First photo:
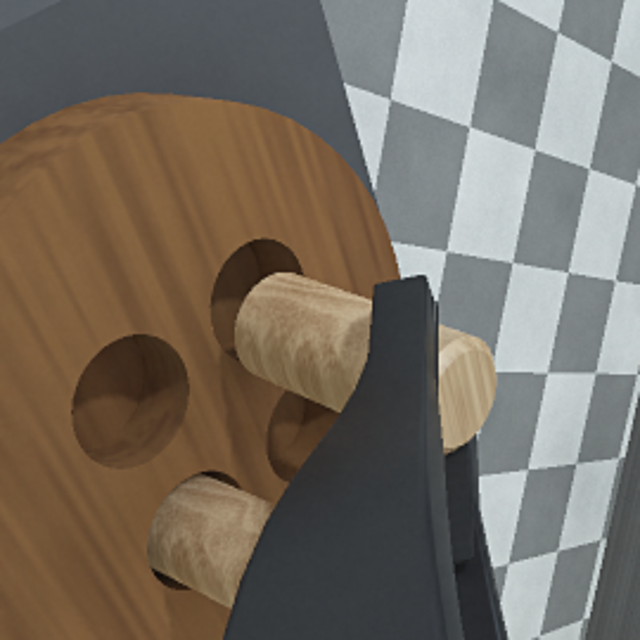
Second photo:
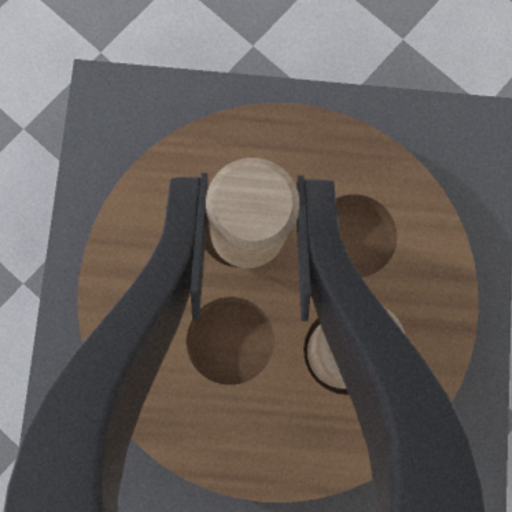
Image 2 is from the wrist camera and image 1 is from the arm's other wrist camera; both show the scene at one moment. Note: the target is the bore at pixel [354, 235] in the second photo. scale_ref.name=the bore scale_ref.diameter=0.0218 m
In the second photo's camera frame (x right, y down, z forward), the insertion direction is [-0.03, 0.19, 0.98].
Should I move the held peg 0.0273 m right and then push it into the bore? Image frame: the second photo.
No. Tilt the held peg's tail end 2° left and 4° up in the image, pivoting on its tip. Then make that move, and slide it straight in.
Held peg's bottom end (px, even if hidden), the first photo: x=271, y=323
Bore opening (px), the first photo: x=309, y=429
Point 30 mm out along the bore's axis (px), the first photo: x=431, y=472
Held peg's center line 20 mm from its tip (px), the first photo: x=354, y=355
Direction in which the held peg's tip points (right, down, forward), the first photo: [-0.77, -0.32, 0.56]
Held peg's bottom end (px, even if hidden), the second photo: x=247, y=231
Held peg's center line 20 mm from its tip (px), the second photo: x=250, y=219
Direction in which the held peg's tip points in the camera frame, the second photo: [-0.07, 0.13, 0.99]
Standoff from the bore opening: 0.0042 m
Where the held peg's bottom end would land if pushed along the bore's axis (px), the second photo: x=247, y=234
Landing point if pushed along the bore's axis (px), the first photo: x=254, y=318
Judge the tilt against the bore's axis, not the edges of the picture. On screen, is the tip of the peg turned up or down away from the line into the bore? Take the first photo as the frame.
up
